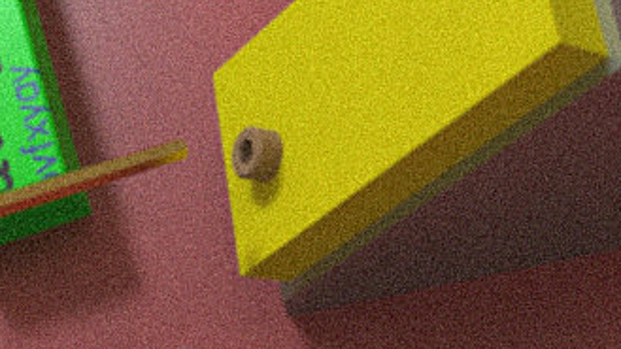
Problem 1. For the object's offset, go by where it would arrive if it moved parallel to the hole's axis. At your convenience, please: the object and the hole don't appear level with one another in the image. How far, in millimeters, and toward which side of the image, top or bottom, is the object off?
Toward the bottom, 1.1 mm
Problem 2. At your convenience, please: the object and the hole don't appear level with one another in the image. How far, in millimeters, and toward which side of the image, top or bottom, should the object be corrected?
Toward the top, 1.1 mm
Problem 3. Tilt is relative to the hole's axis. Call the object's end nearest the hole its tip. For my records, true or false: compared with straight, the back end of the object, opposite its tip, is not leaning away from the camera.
True
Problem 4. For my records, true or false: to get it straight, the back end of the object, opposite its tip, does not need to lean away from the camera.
False
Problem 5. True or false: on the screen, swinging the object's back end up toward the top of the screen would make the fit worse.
False
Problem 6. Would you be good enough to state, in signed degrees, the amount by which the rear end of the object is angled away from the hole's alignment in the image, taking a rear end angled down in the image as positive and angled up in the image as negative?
+23.9°
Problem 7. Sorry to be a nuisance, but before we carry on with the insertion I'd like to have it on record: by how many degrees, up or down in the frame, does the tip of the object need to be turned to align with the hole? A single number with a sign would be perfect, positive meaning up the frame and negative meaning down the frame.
-23.9°
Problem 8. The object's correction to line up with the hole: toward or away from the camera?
Toward
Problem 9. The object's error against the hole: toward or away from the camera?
Away
